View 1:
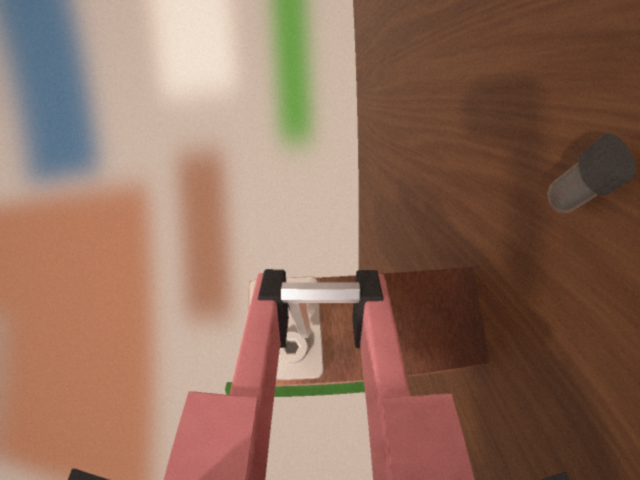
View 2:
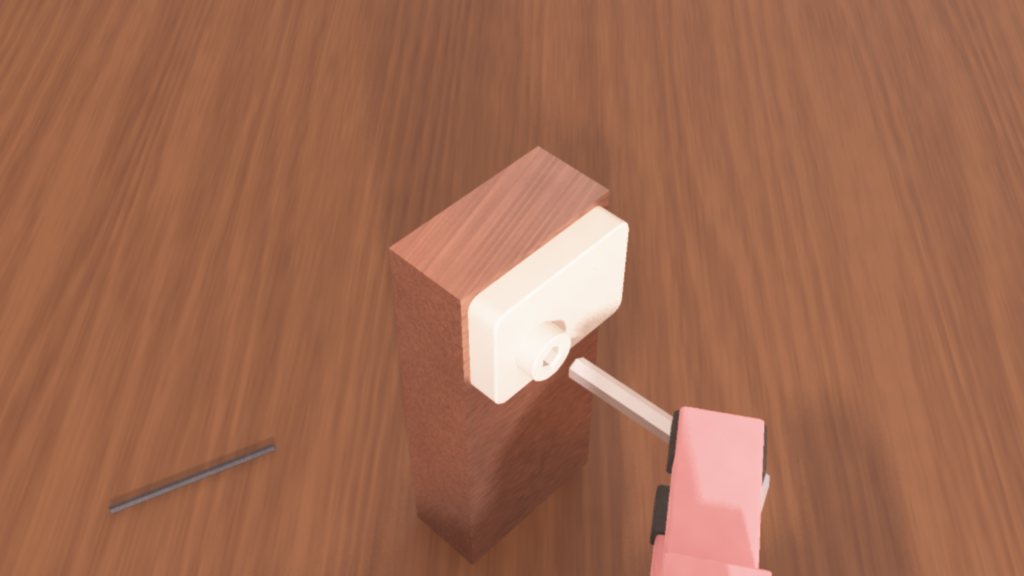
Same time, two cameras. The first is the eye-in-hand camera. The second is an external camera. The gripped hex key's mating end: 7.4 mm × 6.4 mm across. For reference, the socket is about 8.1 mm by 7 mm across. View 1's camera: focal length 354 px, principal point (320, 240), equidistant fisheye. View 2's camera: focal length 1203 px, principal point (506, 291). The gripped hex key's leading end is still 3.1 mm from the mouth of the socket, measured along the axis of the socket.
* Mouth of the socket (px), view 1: (291, 346)
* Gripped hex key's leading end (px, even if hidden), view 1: (304, 332)
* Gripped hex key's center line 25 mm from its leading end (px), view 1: (301, 320)
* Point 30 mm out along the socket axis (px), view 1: (286, 337)
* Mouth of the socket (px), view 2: (552, 357)
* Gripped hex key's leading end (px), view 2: (574, 366)
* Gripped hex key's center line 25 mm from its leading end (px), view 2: (638, 409)
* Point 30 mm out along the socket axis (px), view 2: (628, 413)
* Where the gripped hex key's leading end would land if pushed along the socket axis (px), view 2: (567, 360)
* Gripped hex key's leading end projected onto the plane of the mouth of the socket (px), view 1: (304, 333)
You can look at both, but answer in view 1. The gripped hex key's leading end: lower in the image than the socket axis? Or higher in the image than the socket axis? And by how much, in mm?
7.4 mm higher
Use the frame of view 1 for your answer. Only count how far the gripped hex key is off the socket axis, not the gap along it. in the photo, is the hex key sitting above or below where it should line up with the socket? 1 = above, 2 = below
1
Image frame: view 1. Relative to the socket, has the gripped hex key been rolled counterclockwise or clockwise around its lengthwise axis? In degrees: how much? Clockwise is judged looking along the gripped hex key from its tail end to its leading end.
4° clockwise
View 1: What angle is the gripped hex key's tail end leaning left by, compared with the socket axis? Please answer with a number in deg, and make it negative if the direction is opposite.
1
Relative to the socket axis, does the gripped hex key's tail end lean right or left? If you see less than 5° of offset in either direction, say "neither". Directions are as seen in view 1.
neither
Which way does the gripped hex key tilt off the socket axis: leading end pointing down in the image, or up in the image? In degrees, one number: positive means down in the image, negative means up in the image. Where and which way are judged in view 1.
2
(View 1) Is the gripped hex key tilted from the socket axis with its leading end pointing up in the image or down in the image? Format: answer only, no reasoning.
Down
